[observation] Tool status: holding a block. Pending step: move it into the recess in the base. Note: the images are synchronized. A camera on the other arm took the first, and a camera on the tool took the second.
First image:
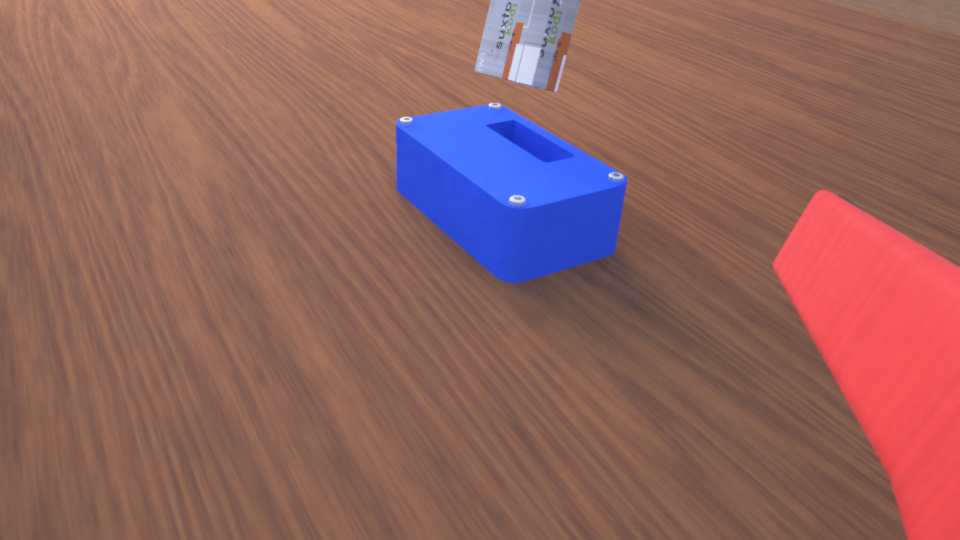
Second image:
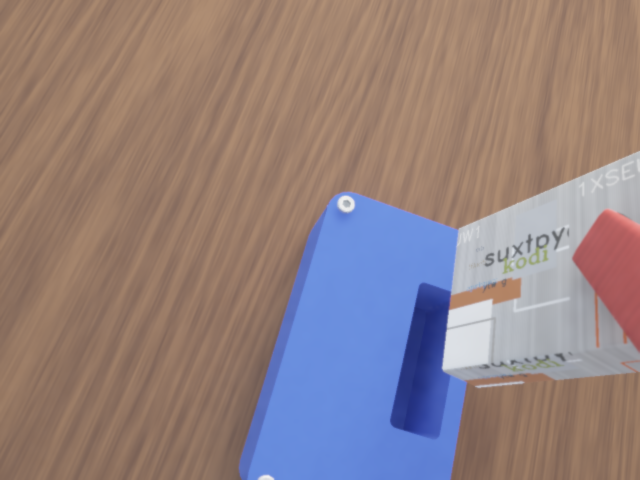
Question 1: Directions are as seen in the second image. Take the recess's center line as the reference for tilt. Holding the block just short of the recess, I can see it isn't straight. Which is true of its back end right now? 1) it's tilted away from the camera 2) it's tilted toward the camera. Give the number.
1

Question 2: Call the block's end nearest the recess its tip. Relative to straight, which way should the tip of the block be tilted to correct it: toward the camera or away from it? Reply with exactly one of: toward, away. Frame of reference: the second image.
away

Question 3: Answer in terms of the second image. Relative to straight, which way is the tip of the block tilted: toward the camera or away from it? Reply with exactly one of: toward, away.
toward

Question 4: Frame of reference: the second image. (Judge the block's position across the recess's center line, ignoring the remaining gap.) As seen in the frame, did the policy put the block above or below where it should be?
Above

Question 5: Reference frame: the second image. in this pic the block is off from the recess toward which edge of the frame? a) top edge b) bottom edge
a

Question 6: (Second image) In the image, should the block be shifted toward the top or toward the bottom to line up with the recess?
Toward the bottom

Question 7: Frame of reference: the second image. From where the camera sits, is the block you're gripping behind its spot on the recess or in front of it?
Behind
